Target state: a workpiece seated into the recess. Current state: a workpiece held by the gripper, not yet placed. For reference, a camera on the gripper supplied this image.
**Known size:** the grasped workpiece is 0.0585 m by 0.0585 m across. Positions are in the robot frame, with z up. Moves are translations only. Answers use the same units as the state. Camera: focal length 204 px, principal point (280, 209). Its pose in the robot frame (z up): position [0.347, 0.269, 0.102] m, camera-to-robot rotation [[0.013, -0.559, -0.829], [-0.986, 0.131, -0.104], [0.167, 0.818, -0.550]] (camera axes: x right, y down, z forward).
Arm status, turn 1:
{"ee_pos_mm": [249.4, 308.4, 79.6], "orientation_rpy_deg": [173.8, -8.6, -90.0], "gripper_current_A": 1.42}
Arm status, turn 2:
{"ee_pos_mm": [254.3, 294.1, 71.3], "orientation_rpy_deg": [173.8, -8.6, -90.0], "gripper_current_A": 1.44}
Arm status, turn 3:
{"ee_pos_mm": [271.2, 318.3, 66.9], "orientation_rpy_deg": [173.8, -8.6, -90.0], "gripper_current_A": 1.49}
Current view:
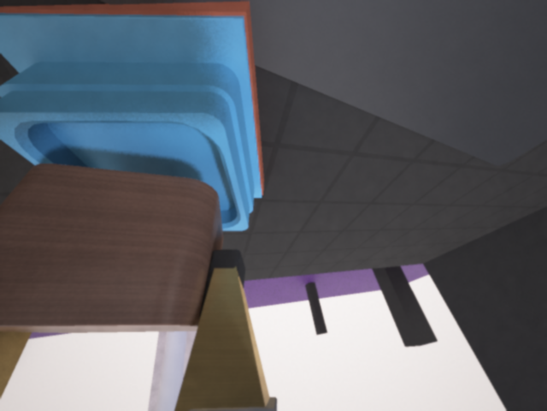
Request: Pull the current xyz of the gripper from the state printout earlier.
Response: [271.2, 318.3, 66.9]
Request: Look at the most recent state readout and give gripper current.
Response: 1.49 A
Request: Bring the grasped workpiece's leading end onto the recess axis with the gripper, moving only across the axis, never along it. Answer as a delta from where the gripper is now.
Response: [6.1, -1.5, 0.2]
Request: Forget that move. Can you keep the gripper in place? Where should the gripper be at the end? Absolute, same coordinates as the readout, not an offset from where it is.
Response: [271.2, 318.3, 66.9]
